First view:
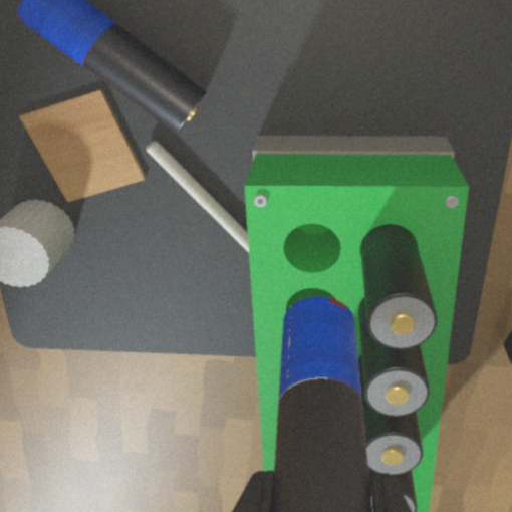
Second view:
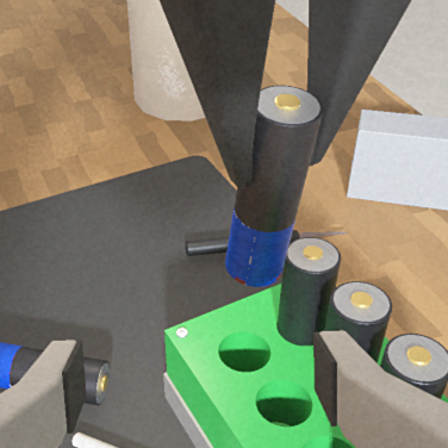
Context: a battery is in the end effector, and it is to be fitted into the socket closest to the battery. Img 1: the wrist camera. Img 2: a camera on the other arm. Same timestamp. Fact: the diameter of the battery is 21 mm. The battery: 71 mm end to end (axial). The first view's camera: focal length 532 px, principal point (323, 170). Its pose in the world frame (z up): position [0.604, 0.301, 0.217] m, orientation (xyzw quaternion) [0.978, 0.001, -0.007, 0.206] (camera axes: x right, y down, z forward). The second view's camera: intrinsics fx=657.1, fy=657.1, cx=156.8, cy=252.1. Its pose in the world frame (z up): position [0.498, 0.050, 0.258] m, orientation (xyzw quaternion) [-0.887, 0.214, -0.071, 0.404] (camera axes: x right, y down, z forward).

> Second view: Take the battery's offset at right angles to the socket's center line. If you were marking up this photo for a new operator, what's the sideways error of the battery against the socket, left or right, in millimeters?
Right, 1.3 mm
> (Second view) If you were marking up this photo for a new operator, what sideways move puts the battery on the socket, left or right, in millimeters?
Left, 1.3 mm
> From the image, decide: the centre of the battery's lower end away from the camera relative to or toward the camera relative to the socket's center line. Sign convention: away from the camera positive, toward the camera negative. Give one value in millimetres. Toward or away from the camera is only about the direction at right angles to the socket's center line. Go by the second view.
4.0
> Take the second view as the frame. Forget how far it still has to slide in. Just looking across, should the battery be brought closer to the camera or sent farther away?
closer
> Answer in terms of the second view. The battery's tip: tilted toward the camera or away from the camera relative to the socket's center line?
Away
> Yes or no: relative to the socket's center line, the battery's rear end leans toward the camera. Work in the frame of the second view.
Yes
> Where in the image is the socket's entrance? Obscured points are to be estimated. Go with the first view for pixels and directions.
(312, 248)
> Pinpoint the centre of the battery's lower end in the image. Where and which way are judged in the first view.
(318, 322)
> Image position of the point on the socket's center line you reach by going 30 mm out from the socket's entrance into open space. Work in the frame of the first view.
(309, 299)
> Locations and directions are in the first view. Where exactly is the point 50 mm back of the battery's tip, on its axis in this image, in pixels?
(321, 499)
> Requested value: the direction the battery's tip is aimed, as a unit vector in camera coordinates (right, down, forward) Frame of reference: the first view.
[-0.02, -0.50, 0.86]
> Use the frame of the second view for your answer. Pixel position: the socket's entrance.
(244, 351)
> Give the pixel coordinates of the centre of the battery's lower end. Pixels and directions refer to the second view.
(253, 266)
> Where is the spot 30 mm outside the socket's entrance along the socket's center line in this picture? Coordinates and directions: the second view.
(247, 300)
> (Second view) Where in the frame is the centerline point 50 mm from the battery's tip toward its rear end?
(275, 158)
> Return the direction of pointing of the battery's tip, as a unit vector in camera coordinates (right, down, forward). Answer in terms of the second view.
[-0.03, 0.69, 0.73]
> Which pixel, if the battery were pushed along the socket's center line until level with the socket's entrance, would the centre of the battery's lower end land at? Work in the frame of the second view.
(248, 344)
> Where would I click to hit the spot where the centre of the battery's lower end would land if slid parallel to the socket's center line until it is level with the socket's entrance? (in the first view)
(321, 242)
